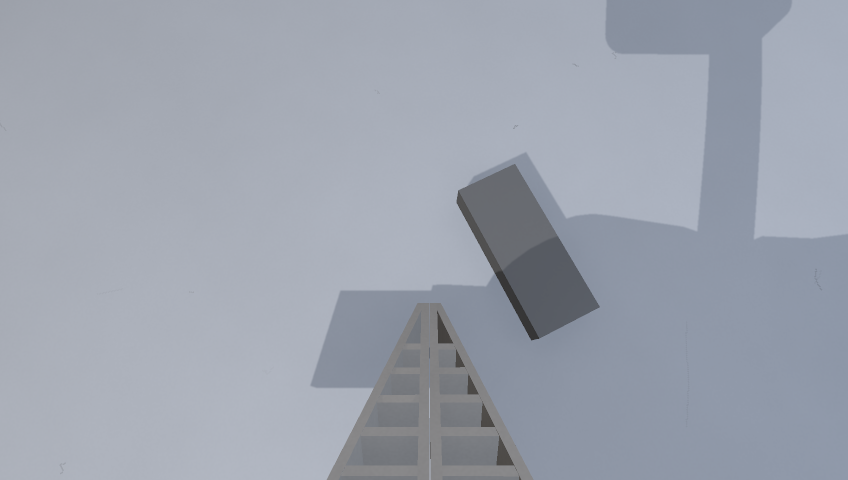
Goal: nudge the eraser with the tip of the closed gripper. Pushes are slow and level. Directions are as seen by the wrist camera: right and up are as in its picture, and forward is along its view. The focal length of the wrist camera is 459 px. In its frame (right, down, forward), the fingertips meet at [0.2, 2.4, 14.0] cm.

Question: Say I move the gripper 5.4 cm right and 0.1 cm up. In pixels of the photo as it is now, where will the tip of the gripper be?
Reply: [608, 315]

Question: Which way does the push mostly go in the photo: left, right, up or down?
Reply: right

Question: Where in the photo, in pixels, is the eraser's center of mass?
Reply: [523, 250]

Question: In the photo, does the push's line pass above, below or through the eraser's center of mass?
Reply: Below it

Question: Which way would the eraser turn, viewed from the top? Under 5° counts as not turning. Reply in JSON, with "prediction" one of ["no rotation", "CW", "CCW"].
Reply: {"prediction": "CCW"}
